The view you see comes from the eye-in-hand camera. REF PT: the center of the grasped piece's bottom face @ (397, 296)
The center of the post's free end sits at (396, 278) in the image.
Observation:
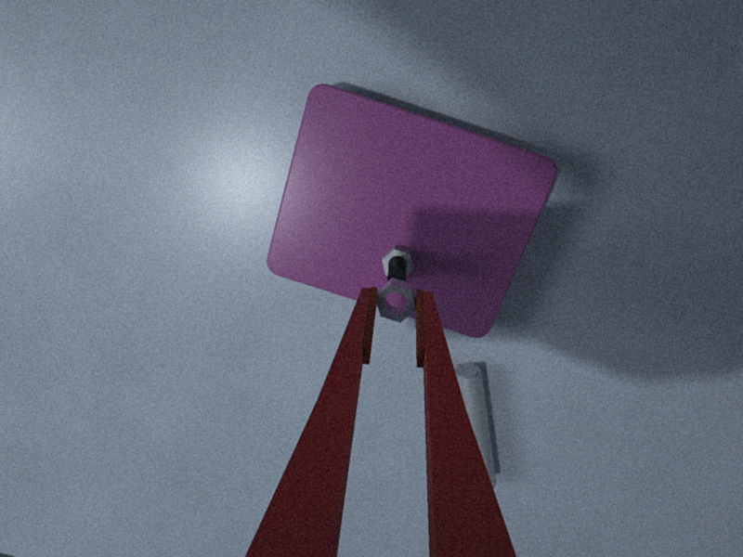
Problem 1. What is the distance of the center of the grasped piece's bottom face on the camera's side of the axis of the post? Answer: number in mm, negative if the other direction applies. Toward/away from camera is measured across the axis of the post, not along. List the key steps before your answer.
Leading end at (397, 296), post at (396, 278)
Gap along the axis ≈ 24.1 mm
Pushed straight on, it lands at (398, 276)
Its miss has a component of 2.1 px towards the camera
Scale that way ≈ 2.34 px/mm
Offset = 2.1 / 2.34 = 0.9 mm
Answer: 0.9

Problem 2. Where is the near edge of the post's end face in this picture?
(397, 269)

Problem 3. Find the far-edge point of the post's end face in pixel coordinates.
(396, 287)

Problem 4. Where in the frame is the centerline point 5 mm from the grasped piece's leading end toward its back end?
(396, 301)

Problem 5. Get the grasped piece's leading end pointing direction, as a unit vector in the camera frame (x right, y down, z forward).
[0.15, -0.33, 0.93]
